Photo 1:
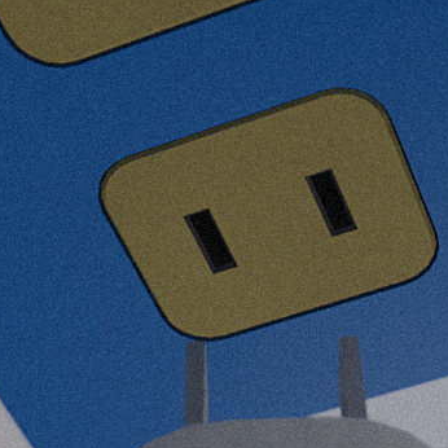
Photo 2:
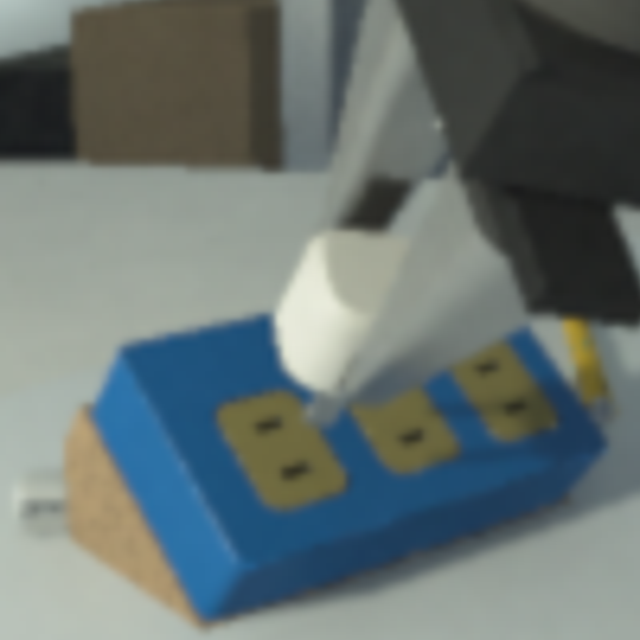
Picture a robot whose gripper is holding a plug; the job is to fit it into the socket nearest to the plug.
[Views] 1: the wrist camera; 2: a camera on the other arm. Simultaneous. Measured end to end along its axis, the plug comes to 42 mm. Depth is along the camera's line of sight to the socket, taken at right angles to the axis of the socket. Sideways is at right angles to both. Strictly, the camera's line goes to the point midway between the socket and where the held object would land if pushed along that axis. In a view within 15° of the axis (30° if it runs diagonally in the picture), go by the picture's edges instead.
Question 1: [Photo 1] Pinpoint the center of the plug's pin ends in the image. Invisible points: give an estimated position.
(272, 363)
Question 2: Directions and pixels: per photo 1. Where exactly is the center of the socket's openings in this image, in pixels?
(270, 222)
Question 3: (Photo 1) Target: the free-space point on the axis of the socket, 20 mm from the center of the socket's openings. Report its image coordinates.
(264, 356)
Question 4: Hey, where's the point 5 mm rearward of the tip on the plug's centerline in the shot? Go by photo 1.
(274, 406)
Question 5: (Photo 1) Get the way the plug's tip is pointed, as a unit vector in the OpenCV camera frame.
[-0.05, -0.57, 0.82]
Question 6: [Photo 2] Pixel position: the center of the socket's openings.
(282, 447)
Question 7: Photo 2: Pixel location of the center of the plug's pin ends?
(312, 397)
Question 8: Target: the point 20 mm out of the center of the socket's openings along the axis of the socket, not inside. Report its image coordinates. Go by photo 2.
(316, 394)
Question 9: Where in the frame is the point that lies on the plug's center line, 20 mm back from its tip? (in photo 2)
(344, 341)
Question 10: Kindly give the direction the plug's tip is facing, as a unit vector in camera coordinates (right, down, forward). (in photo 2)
[-0.22, 0.53, 0.82]
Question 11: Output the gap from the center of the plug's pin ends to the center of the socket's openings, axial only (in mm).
19.7
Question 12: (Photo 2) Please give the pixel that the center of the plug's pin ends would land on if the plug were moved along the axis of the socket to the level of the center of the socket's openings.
(278, 449)
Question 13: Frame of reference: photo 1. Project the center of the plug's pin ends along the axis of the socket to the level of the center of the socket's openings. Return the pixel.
(277, 231)
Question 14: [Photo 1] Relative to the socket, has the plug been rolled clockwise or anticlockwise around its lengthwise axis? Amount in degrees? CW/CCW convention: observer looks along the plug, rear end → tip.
21 degrees clockwise
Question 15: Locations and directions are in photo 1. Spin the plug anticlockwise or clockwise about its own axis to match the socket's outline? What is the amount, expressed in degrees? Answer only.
21 degrees anticlockwise
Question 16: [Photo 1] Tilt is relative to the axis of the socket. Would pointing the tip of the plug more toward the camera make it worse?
Yes
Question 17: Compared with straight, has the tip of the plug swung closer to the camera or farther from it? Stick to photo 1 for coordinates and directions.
closer
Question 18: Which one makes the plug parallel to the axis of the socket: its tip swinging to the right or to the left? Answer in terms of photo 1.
right
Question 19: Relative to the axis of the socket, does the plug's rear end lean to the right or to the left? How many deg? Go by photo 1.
3 degrees right
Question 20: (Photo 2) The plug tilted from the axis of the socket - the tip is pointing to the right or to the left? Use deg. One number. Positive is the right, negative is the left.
1
